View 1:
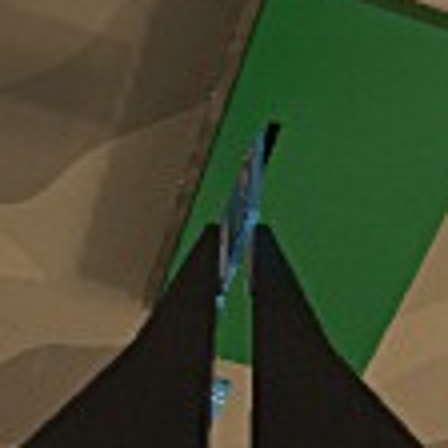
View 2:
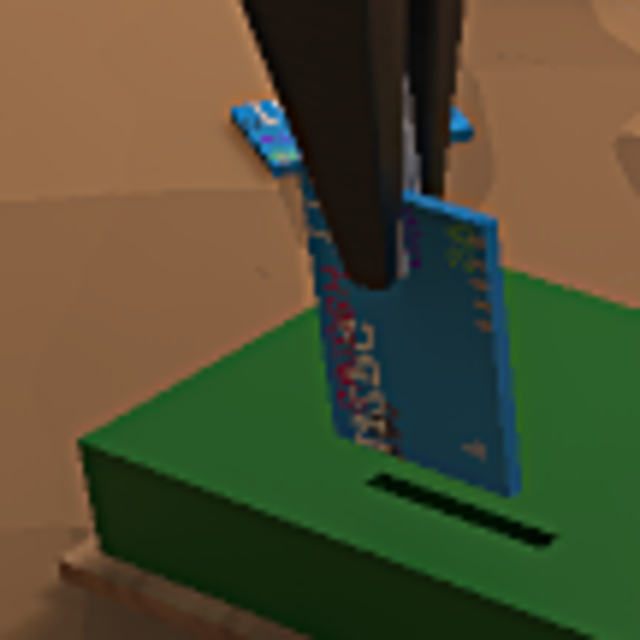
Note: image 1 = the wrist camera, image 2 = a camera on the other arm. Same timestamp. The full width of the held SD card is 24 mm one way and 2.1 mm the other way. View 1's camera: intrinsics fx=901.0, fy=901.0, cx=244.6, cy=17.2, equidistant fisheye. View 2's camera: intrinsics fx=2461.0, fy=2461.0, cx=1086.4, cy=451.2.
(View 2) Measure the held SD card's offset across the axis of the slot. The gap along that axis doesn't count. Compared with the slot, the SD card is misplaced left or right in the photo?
Left
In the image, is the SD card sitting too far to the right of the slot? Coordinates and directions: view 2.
No
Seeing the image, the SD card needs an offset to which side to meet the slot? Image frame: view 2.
The right
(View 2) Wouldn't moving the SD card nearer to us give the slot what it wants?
No
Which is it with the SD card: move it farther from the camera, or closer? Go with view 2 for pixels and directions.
Move it farther from the camera, 2.5 mm.
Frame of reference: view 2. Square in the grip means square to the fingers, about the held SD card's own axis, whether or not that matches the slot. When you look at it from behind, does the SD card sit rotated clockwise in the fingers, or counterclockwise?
clockwise
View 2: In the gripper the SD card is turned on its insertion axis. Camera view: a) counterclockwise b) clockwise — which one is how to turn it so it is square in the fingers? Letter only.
a
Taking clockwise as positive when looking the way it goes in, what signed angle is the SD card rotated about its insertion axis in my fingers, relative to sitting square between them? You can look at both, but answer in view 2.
18°
